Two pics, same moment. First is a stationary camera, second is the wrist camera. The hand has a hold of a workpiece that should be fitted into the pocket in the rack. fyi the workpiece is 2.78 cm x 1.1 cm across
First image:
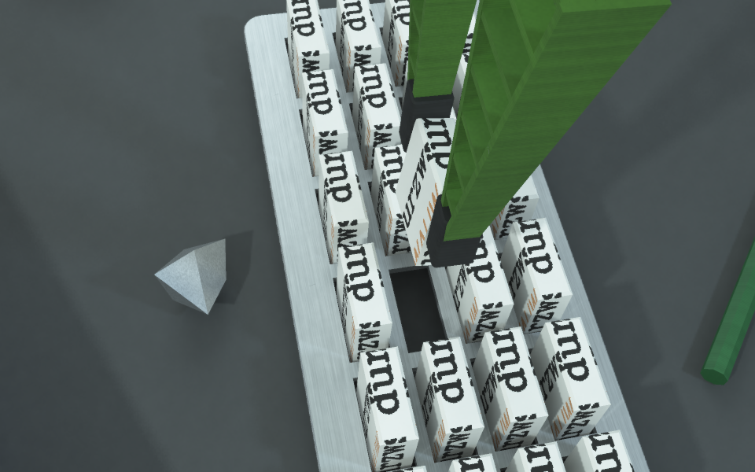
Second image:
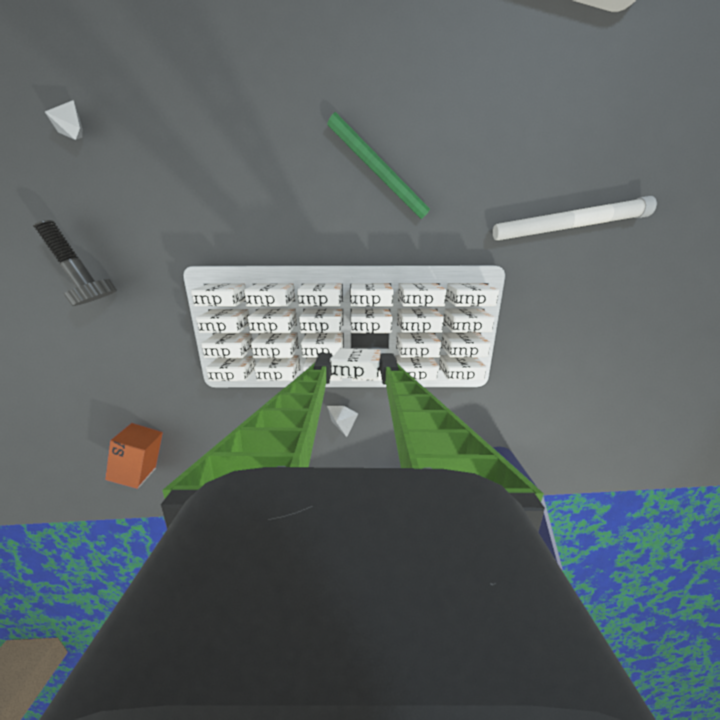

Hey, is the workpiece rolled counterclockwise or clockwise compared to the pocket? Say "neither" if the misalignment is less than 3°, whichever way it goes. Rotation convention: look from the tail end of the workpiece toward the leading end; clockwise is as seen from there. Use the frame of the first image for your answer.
neither
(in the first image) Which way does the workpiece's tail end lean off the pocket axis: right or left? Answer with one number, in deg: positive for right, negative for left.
5
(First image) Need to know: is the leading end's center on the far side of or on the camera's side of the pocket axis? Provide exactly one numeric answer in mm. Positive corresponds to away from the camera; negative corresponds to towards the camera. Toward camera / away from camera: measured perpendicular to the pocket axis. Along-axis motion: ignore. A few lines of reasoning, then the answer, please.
The first image: leading end at [422, 228], pocket at [418, 307]
The second image: leading end at [359, 357], pocket at [370, 340]
Let g be the gap along the axis, d the offset away from the first image's camera, and s the offset to the right in the first image
s ≈ -3.4 mm
In the first image it looks 22.6 mm out along the axis: 0.47 g + 0.89 d + 0.01 s = 22.6
In the second image it looks 10.1 mm out along the axis: 0.31 g - 0.47 d - 0.83 s = 10.1
Solving: g = 34.5 mm, d = 7.2 mm
So: 7.2
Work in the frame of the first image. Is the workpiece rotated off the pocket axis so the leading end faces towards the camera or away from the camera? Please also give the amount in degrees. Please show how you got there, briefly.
If it were straight, the workpiece would be seen about 32° from end-on
It's seen about 41° from end-on
Its tail end leans 41 - 32 = 9° away from the camera, so its leading end points towards the camera
So: 9° towards
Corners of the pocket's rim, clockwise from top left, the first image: [388, 269], [428, 263], [449, 346], [408, 353]
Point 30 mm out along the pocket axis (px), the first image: [428, 260]
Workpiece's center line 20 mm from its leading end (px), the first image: [437, 183]
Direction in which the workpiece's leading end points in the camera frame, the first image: [-0.17, 0.62, 0.76]
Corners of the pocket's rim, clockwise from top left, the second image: [350, 332], [389, 332], [389, 348], [350, 348]
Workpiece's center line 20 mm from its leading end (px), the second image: [356, 364]
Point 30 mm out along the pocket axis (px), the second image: [371, 354]
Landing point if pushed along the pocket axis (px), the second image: [359, 341]
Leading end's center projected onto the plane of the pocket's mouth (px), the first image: [411, 285]
